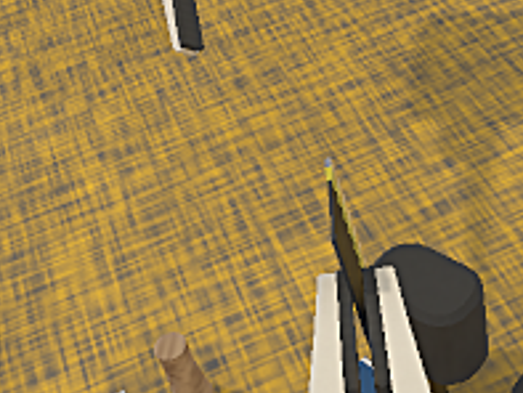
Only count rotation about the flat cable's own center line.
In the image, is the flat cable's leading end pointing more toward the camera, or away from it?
Away
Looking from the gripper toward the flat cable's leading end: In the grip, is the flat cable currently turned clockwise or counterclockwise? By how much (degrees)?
Counterclockwise, 11°
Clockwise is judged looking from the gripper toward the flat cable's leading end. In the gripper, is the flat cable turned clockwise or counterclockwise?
Counterclockwise
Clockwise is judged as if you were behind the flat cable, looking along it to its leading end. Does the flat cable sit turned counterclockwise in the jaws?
Yes
